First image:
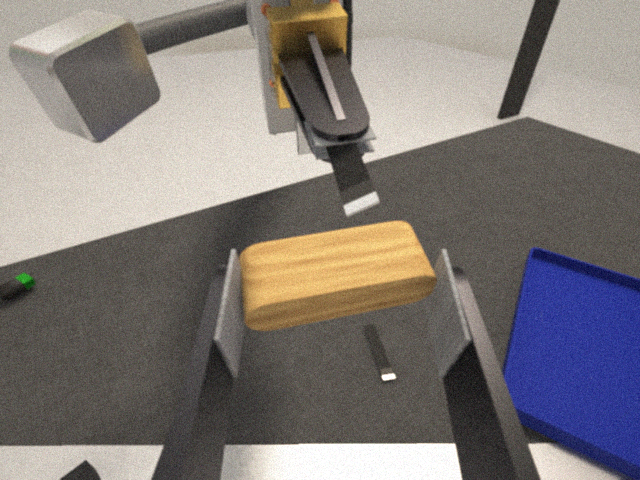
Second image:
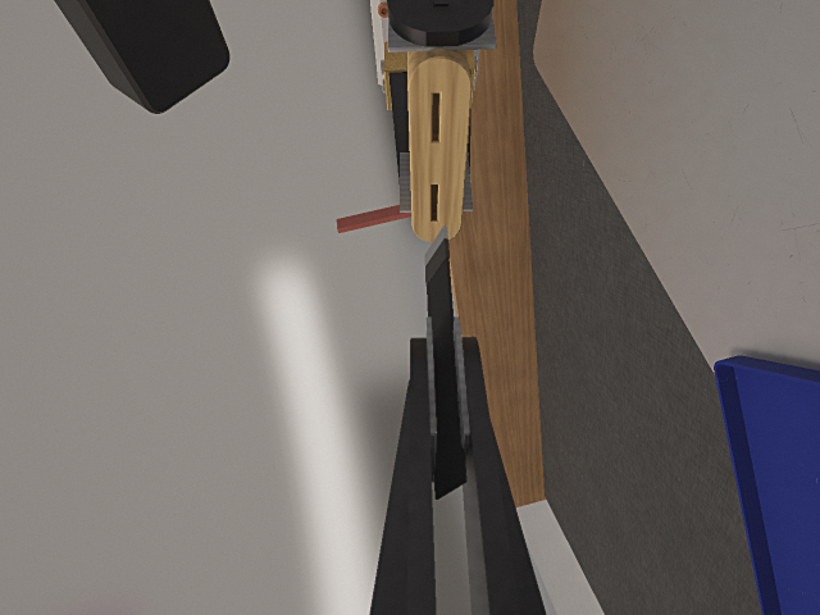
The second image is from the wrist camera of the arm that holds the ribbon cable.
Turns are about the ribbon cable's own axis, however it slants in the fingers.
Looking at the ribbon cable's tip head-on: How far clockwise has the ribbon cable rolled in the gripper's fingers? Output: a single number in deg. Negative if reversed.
-24.4
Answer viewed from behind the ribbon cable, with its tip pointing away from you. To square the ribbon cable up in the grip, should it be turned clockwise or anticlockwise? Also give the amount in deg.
24.4° anticlockwise
